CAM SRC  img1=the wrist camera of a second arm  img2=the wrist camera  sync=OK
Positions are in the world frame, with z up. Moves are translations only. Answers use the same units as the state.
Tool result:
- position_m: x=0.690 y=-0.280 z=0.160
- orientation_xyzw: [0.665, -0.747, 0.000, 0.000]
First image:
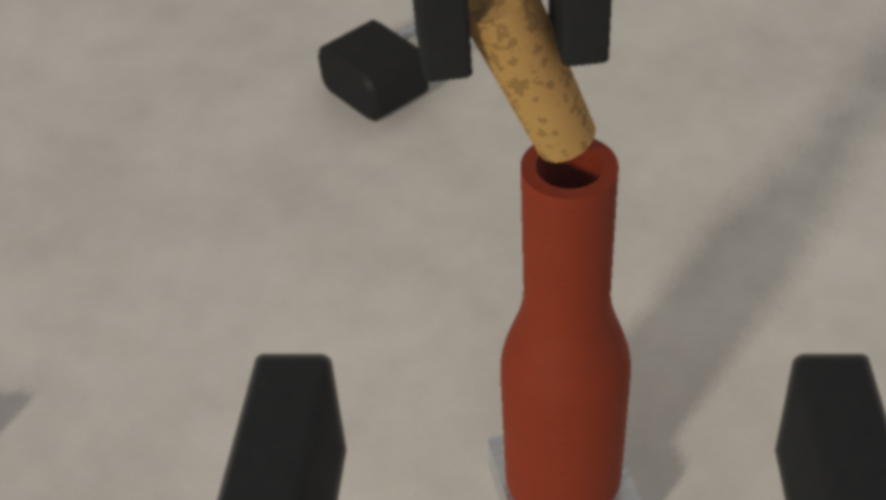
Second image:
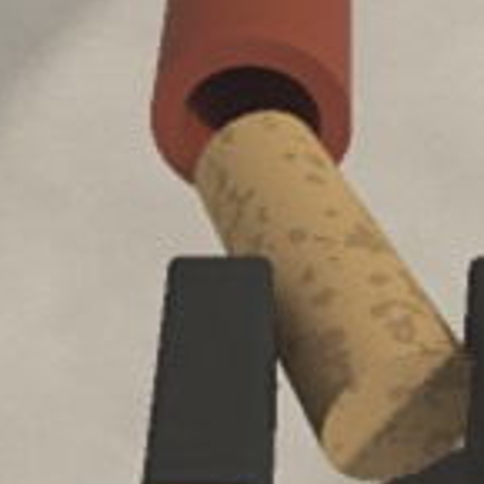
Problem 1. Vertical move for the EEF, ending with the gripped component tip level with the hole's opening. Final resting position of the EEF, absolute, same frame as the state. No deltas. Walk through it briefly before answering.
Now at x=0.690 y=-0.280 z=0.160
Move by x=0.000 y=0.000 z=-0.008
x: 0.690 + 0.000 = 0.690
y: -0.280 + 0.000 = -0.280
z: 0.160 - 0.008 = 0.152
=> x=0.690 y=-0.280 z=0.152
